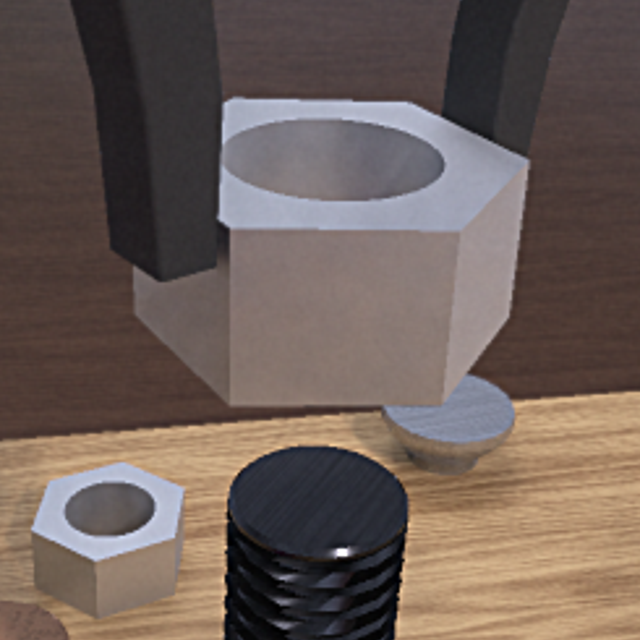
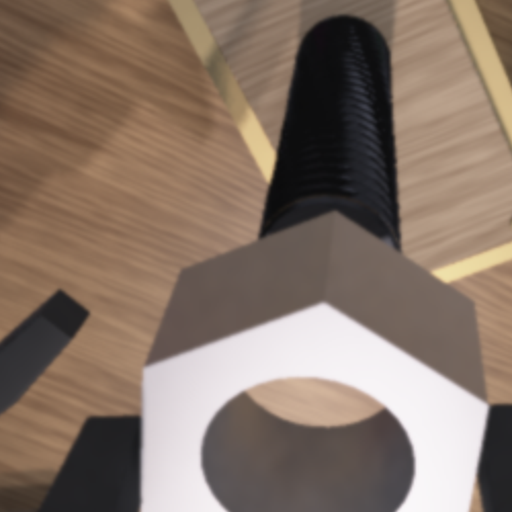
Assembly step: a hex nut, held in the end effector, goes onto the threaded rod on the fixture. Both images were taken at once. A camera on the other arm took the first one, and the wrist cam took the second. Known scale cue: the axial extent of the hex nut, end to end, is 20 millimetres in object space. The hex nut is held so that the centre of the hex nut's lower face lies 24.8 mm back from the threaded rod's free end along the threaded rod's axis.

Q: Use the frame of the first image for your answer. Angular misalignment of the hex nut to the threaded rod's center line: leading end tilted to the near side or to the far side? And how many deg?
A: 1° to the far side
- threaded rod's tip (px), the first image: (319, 494)
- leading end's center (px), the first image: (324, 318)
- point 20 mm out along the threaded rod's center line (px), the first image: (329, 358)
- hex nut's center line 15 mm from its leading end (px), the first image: (330, 201)
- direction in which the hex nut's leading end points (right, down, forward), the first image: [-0.05, 0.88, 0.46]
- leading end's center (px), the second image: (320, 353)
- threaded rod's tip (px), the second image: (327, 262)
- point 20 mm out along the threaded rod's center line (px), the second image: (321, 340)
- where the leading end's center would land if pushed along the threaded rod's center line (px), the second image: (328, 254)
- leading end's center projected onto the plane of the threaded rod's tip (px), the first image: (312, 488)

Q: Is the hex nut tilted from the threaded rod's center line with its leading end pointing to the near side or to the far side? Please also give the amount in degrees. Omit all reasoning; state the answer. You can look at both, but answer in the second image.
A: 0°
